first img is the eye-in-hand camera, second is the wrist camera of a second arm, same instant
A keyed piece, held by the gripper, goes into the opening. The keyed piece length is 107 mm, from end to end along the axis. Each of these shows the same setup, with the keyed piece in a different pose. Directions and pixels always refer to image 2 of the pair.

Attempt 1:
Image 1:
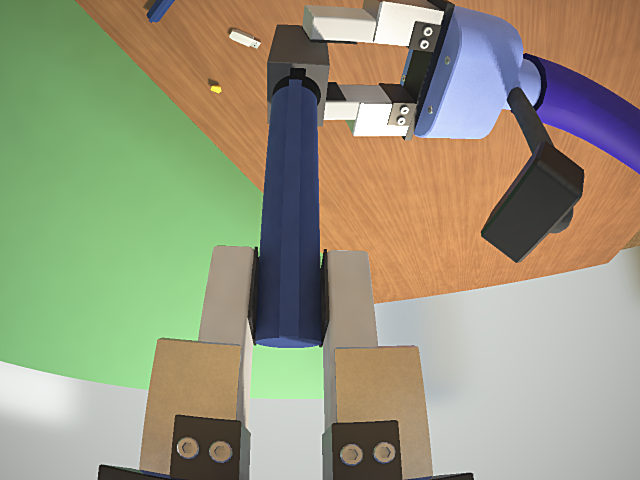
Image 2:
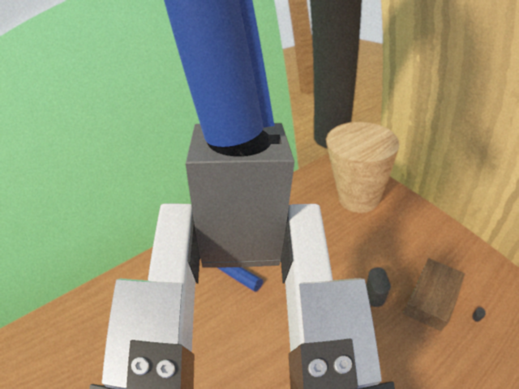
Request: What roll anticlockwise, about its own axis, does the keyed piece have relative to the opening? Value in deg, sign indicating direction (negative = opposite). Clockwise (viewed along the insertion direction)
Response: 0

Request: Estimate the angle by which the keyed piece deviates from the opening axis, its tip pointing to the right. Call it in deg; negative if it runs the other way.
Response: 12

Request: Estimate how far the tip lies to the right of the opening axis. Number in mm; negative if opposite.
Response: -1.8

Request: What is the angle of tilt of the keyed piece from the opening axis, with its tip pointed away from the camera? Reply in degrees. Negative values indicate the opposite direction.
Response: 1
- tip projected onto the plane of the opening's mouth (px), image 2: (233, 138)
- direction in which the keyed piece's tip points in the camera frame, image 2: [0.17, 0.74, 0.65]

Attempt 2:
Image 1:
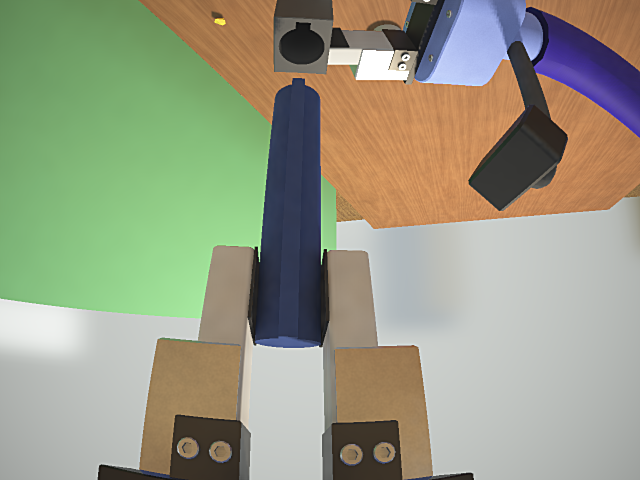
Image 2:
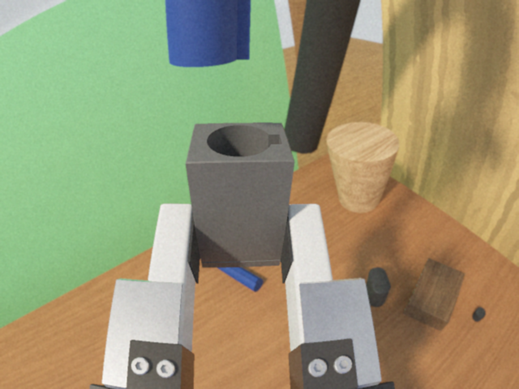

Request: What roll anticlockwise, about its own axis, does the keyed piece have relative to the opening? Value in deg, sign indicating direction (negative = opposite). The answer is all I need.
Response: 0

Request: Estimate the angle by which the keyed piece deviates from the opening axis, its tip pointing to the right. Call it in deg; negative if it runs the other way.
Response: 0

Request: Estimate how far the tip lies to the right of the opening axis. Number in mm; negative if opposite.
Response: -11.0

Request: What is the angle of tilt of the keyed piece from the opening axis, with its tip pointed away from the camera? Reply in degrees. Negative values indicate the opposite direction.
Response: 0
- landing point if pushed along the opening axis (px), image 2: (207, 139)
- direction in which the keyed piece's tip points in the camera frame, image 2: [-0.03, 0.77, 0.64]

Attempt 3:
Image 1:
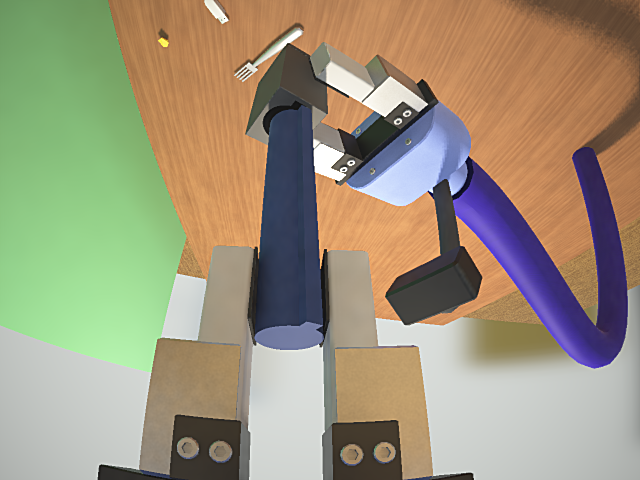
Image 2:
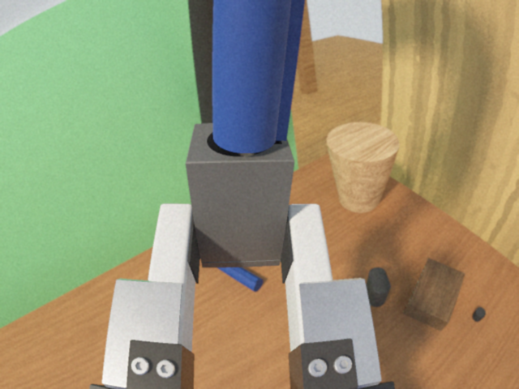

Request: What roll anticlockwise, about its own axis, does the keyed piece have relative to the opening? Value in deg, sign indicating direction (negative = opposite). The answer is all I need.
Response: 1

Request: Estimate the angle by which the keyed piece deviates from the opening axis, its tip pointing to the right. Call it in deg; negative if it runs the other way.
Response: -2

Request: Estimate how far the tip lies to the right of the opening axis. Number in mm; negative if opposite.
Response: 1.8

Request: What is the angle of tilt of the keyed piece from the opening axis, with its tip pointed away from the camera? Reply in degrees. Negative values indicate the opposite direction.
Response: 2
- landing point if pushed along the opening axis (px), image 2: (244, 143)
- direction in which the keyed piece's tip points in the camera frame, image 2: [-0.07, 0.75, 0.66]

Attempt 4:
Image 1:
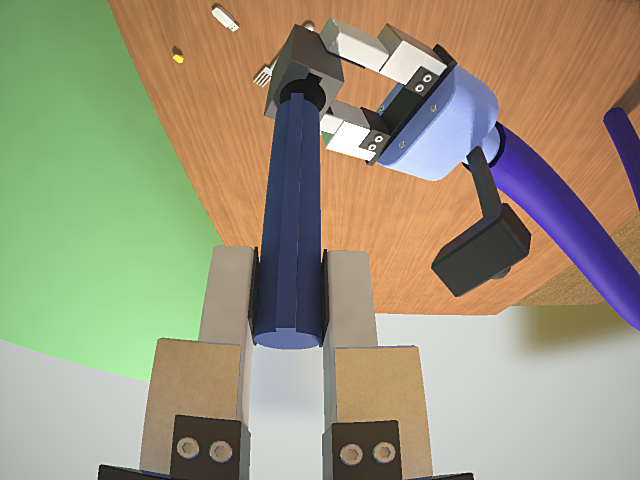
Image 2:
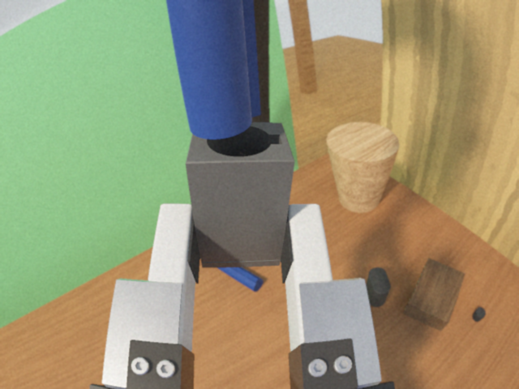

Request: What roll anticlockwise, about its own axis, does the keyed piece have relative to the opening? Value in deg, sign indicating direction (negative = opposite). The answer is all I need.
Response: 24

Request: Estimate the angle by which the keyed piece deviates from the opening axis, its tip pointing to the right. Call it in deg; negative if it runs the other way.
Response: 5

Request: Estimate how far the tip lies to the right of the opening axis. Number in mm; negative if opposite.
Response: -6.3

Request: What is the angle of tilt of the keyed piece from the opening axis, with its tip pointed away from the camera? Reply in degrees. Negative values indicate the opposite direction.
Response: 2
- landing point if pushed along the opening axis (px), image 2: (221, 140)
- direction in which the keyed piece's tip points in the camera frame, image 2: [0.06, 0.74, 0.67]

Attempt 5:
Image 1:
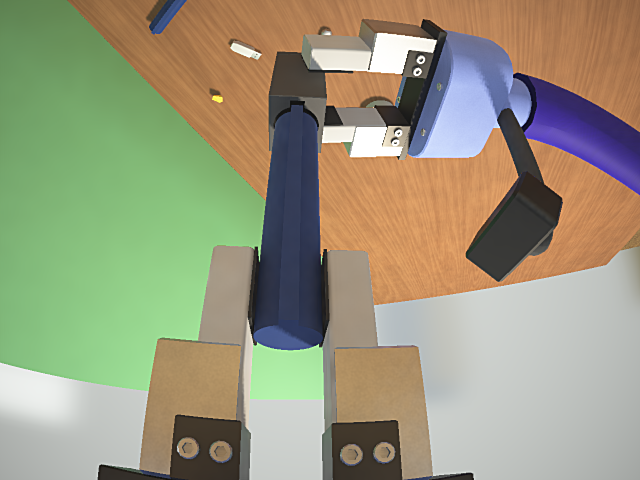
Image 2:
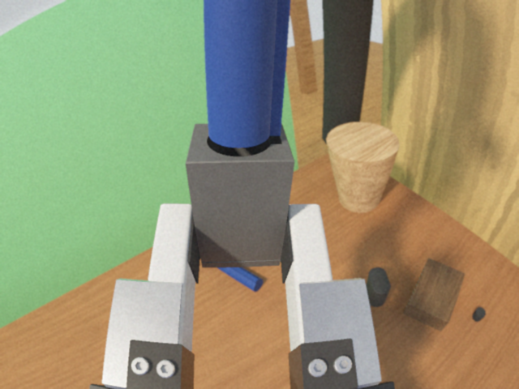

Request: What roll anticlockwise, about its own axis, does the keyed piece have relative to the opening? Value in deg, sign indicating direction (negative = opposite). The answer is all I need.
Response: 0

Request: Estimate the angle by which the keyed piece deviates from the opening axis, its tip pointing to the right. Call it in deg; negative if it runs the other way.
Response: 0

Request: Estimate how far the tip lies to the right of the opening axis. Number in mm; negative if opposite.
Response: 0.0

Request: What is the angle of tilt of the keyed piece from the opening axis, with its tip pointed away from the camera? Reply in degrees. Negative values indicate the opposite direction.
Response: 0
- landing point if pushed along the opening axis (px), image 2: (239, 139)
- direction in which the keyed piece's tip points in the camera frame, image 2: [-0.03, 0.77, 0.64]

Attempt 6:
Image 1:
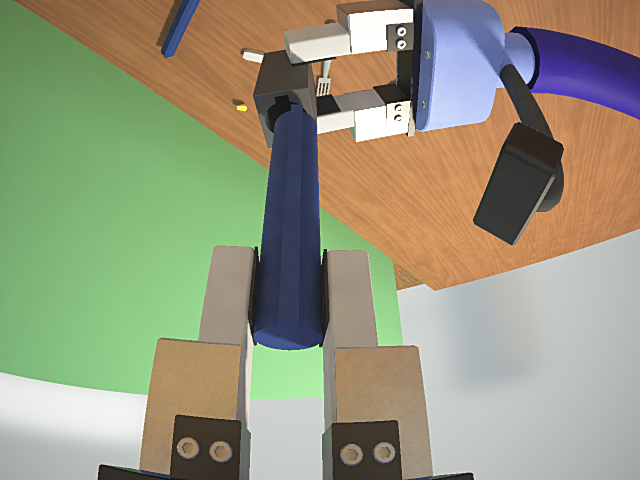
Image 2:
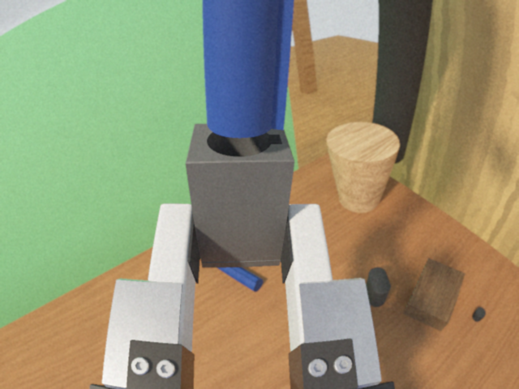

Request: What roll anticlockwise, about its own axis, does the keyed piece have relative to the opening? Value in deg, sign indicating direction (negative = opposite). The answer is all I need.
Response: -12

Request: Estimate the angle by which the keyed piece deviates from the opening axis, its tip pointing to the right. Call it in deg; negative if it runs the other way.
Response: 0

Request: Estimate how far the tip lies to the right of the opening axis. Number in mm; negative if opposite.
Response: 0.3

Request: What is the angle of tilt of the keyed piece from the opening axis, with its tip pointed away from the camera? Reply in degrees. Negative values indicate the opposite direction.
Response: 0
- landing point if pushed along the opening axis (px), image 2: (240, 146)
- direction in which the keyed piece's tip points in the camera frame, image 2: [-0.03, 0.77, 0.64]
